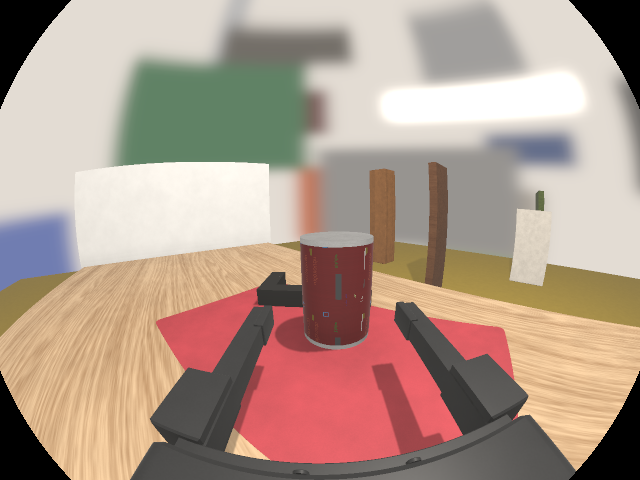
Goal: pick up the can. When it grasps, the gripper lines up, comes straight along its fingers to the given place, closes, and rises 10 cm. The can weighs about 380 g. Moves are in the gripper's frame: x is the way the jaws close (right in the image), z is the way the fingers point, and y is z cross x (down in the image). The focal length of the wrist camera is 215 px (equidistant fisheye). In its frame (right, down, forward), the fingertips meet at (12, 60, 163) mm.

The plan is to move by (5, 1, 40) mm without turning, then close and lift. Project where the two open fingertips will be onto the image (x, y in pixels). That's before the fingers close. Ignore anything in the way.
(286, 296) and (386, 293)

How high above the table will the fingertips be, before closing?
54 mm

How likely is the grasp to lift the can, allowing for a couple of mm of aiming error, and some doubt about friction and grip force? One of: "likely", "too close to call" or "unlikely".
unlikely

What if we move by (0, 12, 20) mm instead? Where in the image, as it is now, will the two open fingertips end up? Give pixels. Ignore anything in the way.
(279, 316) and (386, 313)

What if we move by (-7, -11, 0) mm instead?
(263, 303) and (388, 300)

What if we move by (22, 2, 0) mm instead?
(300, 318) and (418, 311)

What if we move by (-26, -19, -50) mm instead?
(213, 324) and (383, 326)

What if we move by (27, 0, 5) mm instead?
(306, 313) and (421, 306)

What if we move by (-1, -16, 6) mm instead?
(272, 294) and (394, 290)

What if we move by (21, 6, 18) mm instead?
(301, 312) and (408, 306)

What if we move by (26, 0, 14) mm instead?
(306, 308) and (416, 302)
